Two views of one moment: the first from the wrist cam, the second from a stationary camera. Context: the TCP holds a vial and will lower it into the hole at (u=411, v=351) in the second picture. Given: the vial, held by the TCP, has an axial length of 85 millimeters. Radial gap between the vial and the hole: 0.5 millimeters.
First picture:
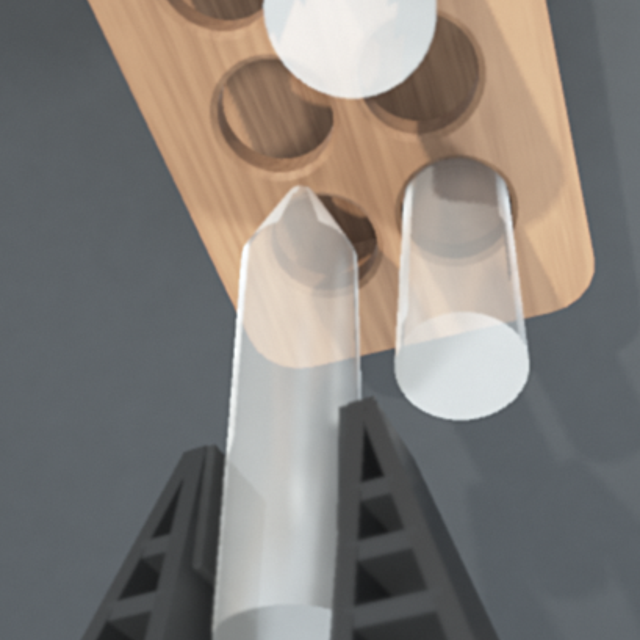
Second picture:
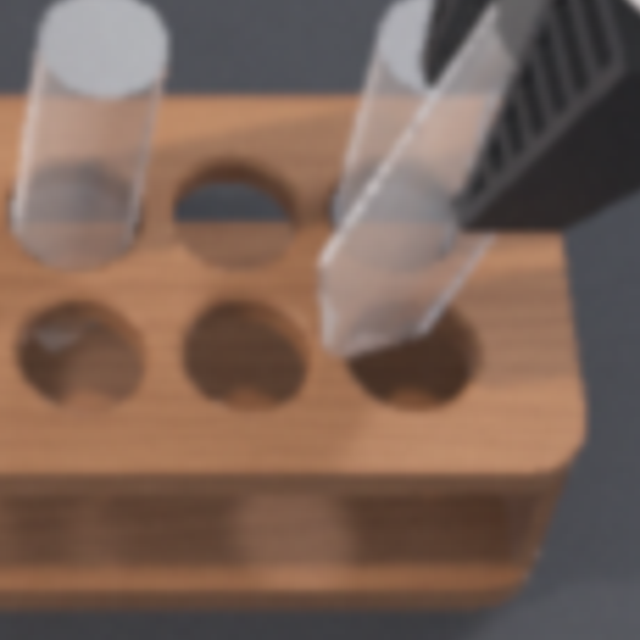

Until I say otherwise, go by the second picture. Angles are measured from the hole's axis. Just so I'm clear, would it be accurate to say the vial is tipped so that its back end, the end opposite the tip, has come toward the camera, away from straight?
No

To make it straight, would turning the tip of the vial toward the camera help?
No

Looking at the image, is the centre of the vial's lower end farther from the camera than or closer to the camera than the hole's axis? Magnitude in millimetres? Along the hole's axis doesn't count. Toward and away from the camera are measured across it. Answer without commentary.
closer, 3.8 mm

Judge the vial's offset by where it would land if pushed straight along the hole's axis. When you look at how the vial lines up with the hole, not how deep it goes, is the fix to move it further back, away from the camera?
Yes

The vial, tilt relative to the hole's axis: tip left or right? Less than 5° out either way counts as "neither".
left

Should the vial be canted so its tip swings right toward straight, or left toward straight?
Right
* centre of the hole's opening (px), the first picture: (323, 247)
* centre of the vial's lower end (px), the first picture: (301, 196)
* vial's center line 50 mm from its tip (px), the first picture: (296, 417)
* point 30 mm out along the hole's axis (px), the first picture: (307, 339)
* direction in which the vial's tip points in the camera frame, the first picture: [-0.03, -0.79, 0.61]
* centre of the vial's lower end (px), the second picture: (338, 344)
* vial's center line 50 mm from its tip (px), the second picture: (461, 169)
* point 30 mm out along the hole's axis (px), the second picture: (443, 249)
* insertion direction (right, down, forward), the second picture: [-0.02, 0.52, 0.85]
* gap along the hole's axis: 2.1 mm
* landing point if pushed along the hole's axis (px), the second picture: (336, 351)
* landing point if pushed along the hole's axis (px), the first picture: (302, 191)
